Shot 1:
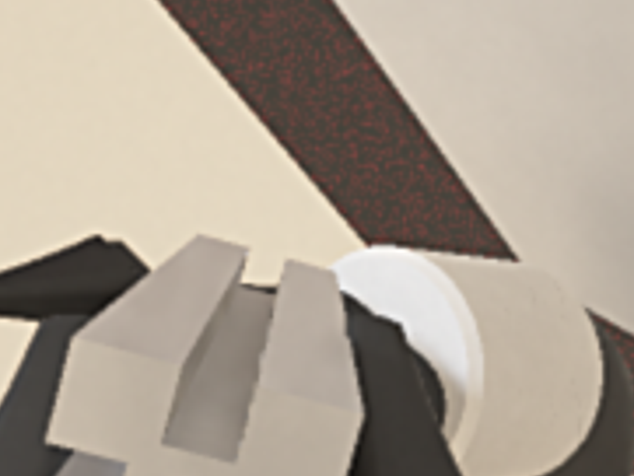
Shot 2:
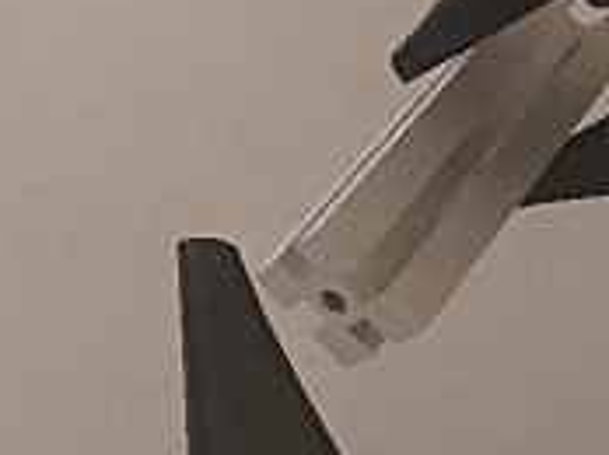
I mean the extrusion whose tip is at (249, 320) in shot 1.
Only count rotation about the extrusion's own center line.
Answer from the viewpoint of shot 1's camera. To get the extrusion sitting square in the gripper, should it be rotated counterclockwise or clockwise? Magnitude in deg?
Counterclockwise, 16 deg

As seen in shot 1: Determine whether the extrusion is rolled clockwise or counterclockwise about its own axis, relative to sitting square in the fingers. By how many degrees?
Clockwise, 16 deg

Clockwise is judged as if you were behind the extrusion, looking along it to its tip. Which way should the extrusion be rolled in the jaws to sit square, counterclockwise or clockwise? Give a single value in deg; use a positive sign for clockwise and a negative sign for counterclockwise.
-16

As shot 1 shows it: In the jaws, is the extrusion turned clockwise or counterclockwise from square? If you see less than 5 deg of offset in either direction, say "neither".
Clockwise
